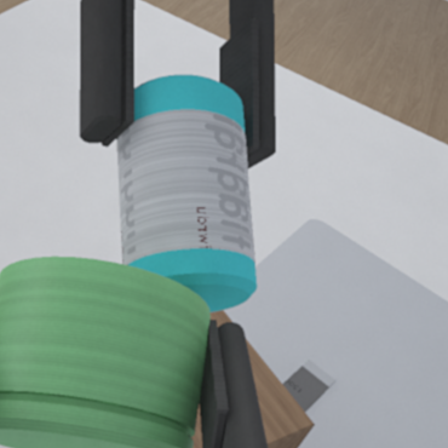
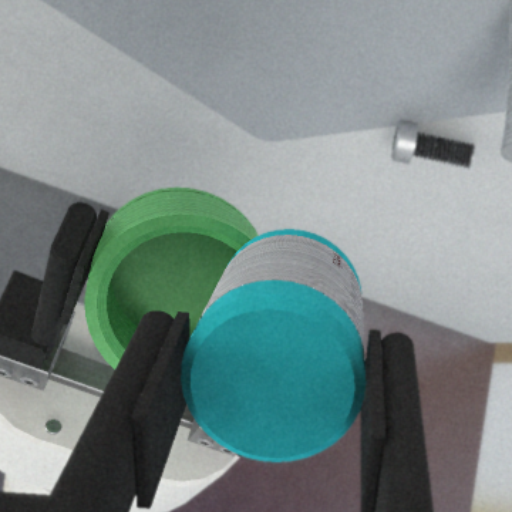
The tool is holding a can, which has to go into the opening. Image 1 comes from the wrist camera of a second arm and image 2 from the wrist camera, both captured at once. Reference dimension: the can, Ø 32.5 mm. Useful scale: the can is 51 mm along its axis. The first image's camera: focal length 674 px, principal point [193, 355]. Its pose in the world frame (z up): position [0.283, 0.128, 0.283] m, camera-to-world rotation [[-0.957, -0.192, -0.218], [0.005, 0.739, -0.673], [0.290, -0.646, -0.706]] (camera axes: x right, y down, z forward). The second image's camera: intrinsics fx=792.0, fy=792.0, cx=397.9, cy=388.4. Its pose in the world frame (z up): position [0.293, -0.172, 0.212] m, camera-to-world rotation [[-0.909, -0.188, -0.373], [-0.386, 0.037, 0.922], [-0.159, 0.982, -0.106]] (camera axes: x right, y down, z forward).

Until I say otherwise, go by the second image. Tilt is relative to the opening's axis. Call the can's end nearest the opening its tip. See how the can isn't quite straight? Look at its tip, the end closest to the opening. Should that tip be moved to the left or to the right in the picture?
Left
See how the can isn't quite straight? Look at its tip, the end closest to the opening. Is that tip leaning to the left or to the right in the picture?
Right
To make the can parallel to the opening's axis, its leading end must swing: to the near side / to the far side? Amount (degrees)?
4 degrees to the near side
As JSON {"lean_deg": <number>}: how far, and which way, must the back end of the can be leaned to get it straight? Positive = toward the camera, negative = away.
{"lean_deg": -4}
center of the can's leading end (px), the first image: [191, 300]
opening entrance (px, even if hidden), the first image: [105, 301]
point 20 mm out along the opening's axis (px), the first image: [120, 218]
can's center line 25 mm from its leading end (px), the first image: [185, 204]
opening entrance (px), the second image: [187, 309]
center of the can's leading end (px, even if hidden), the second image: [292, 295]
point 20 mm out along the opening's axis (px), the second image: [190, 340]
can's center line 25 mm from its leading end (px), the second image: [284, 333]
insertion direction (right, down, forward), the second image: [-0.27, -0.42, 0.87]
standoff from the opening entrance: 9 mm
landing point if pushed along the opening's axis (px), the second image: [286, 284]
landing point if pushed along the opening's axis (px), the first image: [186, 335]
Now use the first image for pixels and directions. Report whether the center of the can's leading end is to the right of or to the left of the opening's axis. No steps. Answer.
right
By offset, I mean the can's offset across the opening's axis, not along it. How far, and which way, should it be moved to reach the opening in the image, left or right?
19 mm left
